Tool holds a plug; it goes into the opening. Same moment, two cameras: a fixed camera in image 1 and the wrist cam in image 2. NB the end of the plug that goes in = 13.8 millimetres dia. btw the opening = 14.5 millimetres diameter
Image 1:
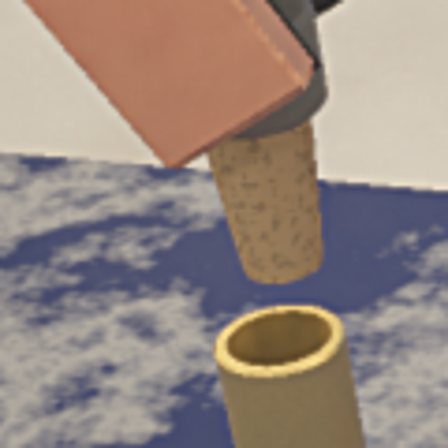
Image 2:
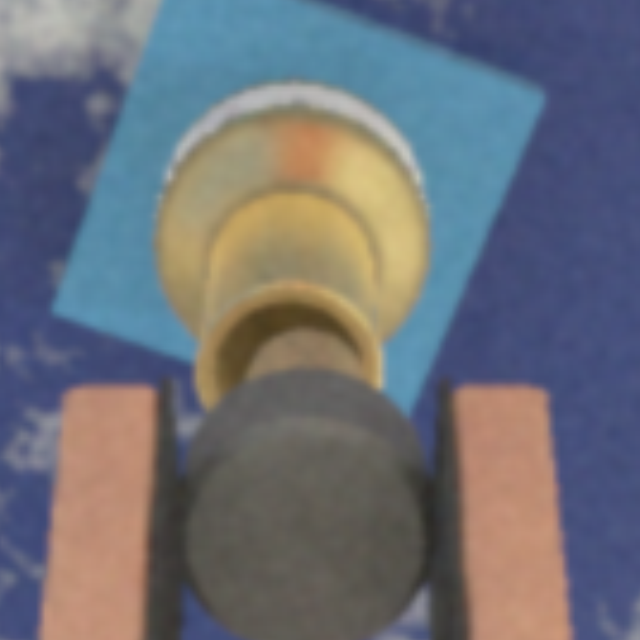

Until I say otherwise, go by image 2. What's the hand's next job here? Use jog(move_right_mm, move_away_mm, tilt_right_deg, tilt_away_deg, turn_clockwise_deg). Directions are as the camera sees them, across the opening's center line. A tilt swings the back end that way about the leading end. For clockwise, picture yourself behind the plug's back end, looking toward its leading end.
jog(-1.6, 3.2, 0, 0, 0)
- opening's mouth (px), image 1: (279, 338)
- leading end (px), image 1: (283, 263)
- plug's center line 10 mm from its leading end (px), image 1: (270, 195)
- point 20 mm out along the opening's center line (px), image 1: (252, 207)
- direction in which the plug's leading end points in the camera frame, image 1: [0.06, 0.80, 0.60]
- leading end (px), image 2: (305, 385)
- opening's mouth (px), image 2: (289, 372)
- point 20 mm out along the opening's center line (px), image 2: (287, 447)
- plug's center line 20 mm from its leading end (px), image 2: (305, 467)
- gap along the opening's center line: 12.5 mm
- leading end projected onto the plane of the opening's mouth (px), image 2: (306, 342)
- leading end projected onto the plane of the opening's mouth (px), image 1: (299, 343)

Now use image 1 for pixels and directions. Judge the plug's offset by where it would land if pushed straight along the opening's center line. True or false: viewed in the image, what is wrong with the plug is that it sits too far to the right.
True
